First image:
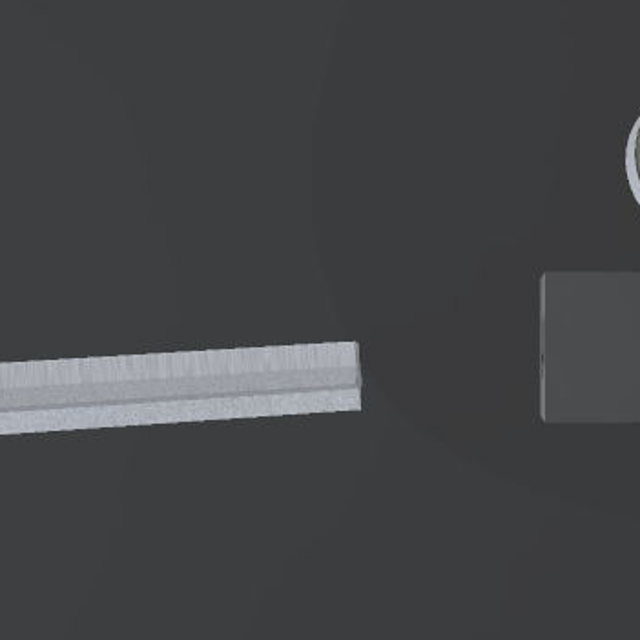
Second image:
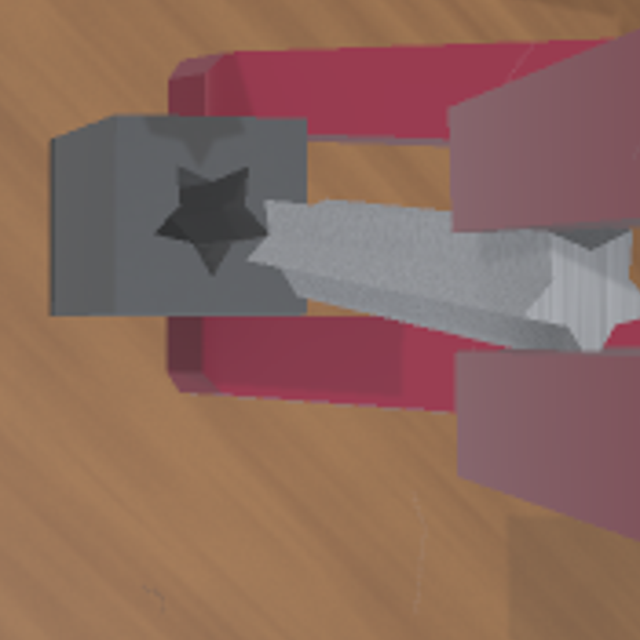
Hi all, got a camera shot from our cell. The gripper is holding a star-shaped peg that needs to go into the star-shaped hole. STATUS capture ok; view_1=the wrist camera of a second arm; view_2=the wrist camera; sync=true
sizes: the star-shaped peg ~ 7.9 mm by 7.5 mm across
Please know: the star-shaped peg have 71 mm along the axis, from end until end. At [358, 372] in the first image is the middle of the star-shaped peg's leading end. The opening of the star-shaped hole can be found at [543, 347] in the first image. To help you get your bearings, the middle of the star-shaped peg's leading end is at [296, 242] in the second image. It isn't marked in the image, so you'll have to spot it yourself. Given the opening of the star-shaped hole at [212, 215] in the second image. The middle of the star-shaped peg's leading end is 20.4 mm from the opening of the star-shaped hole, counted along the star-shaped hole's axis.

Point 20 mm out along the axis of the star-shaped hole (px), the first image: [363, 347]
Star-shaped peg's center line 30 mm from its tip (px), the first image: [70, 390]
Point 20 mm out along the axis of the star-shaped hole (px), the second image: [265, 206]
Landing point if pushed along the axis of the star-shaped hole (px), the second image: [240, 249]
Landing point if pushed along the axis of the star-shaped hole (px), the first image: [543, 371]

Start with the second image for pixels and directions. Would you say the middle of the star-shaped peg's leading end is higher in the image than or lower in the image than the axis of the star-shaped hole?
Lower

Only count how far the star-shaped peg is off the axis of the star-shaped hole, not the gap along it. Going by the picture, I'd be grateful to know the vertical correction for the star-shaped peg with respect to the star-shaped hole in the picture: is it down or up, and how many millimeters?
Up, 2.8 mm

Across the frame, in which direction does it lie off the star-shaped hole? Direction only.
right

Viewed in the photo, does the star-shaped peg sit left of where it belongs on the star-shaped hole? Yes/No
No

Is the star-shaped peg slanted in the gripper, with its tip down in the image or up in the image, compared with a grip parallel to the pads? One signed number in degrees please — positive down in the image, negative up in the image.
-4

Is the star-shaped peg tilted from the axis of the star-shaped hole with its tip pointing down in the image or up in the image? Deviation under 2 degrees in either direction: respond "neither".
Up

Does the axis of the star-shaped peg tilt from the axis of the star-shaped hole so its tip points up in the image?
Yes

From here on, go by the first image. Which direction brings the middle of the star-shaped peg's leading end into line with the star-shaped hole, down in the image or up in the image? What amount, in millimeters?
Up, 2.8 mm

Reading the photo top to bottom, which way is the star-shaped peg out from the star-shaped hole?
Toward the bottom
